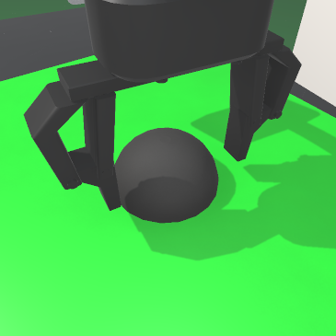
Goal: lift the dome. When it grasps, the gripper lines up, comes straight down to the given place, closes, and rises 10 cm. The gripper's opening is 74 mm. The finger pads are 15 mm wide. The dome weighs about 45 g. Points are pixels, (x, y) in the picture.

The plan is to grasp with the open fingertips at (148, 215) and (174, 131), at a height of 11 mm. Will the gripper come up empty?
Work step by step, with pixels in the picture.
Way in: clear.
The fingers overlap it by 22 mm from their tips.
Width at the pads: 61 mm
Once gripped, the pads press on it about 20° from head-on.
Weight: about 45 g
Center of mass: (165, 166), 1 mm horizontally from the middle of where it's gripped
The pads can hold that.
Answer: No
